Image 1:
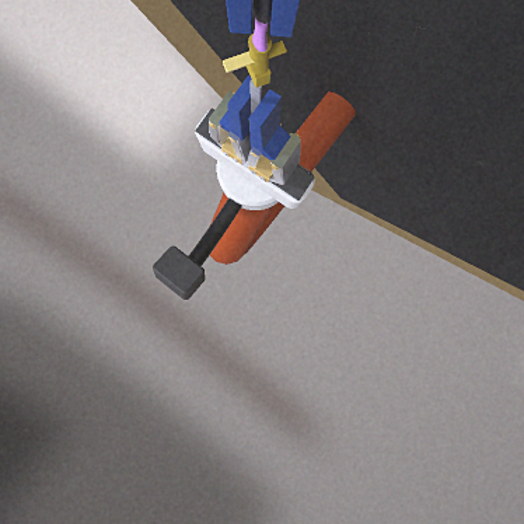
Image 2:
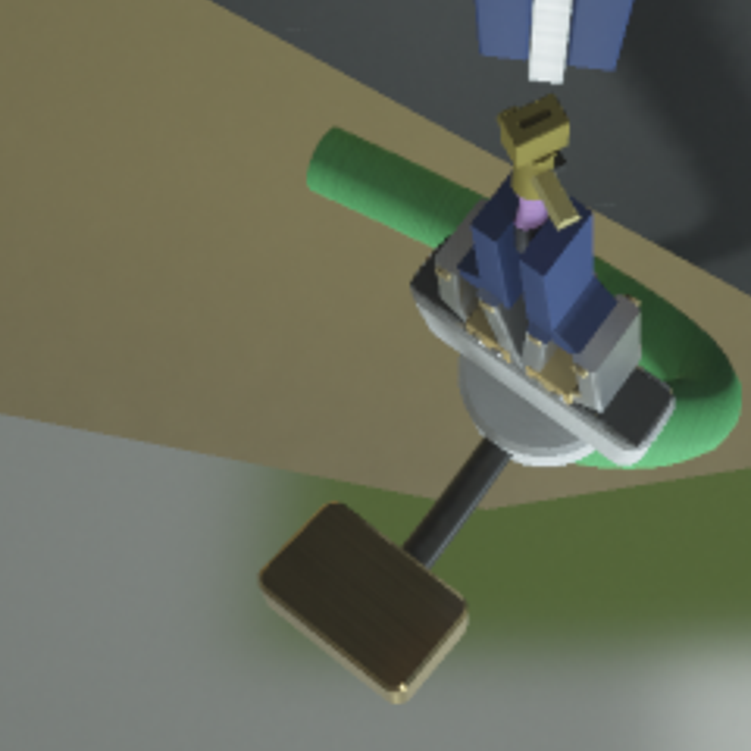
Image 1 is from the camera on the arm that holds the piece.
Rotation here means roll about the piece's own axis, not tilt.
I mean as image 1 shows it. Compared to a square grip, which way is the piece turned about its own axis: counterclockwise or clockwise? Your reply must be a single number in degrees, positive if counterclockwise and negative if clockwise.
26
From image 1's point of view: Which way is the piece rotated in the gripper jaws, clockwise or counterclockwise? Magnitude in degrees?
Counterclockwise, 26 degrees
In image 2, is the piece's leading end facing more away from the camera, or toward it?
Toward
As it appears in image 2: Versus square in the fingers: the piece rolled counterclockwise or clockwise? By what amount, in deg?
Clockwise, 26 degrees
